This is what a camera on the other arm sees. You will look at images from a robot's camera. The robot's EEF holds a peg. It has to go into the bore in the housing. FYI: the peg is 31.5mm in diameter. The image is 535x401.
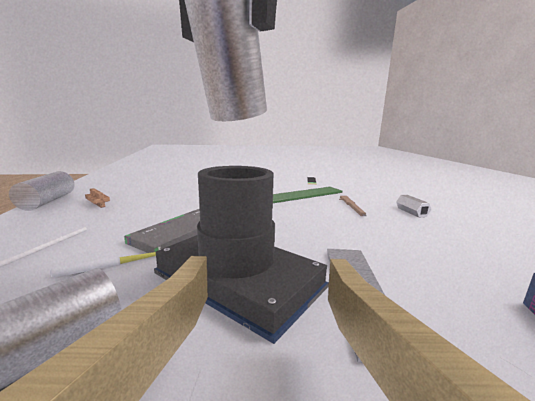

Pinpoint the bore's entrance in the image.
(236, 171)

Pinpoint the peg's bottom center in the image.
(238, 113)

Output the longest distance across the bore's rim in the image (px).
59 px

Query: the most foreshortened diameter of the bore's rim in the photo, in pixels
12 px

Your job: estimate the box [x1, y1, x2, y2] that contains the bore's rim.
[206, 166, 265, 178]

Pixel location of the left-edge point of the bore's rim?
(206, 171)

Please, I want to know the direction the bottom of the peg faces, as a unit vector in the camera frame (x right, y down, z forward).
[0.12, 0.85, 0.51]

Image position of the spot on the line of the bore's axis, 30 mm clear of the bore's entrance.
(235, 119)

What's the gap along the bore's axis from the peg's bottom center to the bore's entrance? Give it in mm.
33.7 mm

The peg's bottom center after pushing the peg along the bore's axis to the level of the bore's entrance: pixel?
(239, 173)

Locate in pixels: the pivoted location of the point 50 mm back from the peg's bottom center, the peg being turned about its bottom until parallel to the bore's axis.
(238, 7)

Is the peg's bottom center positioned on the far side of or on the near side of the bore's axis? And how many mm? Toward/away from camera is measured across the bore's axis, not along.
Can't tell exactly from this view: probably between 11.0 mm to the near side and 2.0 mm to the far side. A closer look or another angle would help.

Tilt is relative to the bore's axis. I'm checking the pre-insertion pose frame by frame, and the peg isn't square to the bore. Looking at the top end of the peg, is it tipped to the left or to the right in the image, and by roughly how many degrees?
To the left, about 9°

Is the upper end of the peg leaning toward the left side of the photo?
Yes

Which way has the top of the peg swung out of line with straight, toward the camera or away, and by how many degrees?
Toward the camera, 13°

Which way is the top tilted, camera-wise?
Toward the camera.

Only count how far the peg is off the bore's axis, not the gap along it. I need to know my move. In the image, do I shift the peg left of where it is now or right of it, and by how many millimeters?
Left of it, 1.8 mm
